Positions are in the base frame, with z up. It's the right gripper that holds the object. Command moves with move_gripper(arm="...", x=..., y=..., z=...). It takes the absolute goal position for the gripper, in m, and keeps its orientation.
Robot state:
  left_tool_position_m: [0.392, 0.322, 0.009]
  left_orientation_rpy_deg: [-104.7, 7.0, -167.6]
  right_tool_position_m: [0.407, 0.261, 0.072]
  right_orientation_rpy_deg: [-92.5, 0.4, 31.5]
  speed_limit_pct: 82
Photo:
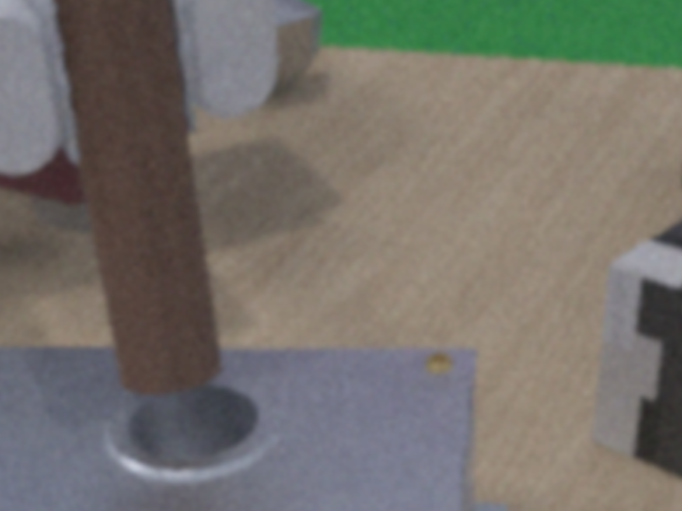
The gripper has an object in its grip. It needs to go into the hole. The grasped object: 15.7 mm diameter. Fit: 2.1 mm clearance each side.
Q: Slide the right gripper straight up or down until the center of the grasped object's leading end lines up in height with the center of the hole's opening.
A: move_gripper(arm="right", x=0.407, y=0.261, z=0.067)
